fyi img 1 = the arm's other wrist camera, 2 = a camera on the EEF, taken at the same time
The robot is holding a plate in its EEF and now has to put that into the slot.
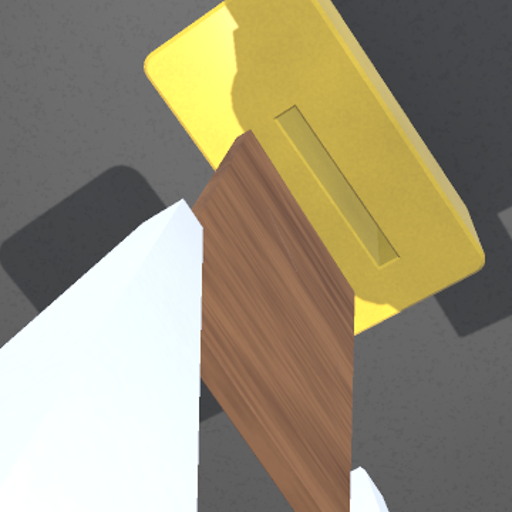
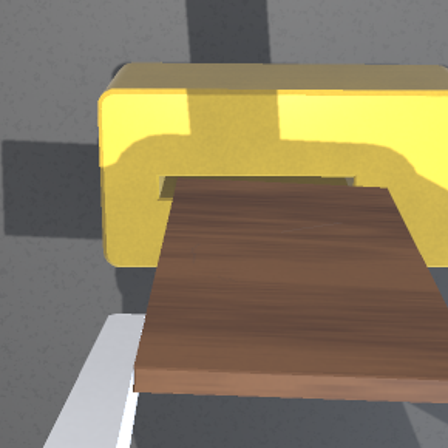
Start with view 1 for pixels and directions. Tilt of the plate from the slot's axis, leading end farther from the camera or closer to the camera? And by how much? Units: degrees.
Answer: 0°
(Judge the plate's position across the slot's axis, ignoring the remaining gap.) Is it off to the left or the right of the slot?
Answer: left
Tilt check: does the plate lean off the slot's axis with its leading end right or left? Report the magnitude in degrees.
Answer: 0°
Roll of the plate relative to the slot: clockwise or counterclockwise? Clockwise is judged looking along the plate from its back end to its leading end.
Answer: Clockwise
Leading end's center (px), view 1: (297, 216)
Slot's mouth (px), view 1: (338, 189)
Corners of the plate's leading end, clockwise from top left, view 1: (236, 136), (250, 128), (355, 292), (341, 299)
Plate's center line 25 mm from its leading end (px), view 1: (282, 279)
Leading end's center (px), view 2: (282, 190)
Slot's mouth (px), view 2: (256, 187)
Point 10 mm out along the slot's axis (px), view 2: (257, 206)
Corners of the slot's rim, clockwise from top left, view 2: (158, 176), (354, 177), (353, 198), (159, 198)
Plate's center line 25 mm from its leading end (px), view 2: (290, 251)
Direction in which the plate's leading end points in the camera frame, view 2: [-0.03, -0.23, 0.97]
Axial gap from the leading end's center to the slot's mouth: 16.1 mm
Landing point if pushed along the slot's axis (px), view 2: (278, 161)
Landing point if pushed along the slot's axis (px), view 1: (304, 186)
